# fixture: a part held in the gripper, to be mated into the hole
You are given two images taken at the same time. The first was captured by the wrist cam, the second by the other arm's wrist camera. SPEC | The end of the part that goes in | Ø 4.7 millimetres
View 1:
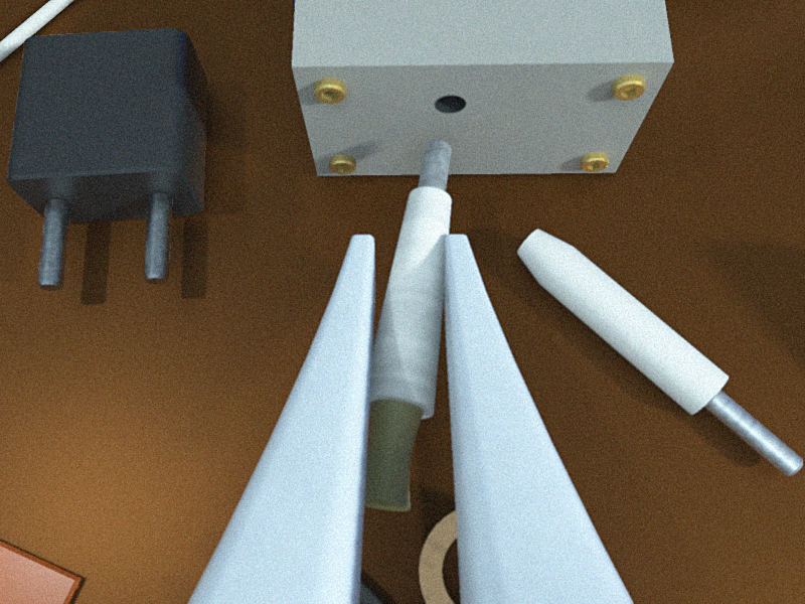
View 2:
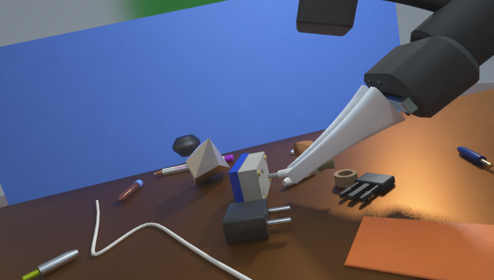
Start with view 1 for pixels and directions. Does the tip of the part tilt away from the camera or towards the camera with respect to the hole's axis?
away
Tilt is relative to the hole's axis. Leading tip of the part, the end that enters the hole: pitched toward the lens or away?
Away
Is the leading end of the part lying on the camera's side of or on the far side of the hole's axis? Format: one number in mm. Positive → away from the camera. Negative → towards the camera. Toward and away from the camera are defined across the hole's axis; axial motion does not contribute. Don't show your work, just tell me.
+5
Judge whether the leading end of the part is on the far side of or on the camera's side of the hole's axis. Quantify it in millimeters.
far side, 5 mm
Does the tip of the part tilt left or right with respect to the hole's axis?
right
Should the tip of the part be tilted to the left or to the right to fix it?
The tip should be tilted to the left.
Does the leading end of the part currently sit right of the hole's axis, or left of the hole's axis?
left
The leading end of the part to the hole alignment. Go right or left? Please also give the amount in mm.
right, 2 mm
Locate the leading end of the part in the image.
[438, 148]
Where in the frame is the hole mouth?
[450, 104]
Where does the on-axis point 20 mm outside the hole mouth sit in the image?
[453, 211]
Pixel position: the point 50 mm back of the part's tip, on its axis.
[393, 427]
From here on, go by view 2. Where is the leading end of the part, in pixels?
[268, 176]
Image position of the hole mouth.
[262, 171]
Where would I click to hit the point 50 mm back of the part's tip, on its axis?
[321, 166]
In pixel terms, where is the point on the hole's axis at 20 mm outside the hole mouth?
[283, 168]
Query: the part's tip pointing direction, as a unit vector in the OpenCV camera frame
[-0.90, 0.23, 0.38]
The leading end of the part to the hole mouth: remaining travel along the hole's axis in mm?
5 mm
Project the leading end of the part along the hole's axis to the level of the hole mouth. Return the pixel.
[263, 177]
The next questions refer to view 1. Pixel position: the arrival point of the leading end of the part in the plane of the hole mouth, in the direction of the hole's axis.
[437, 122]
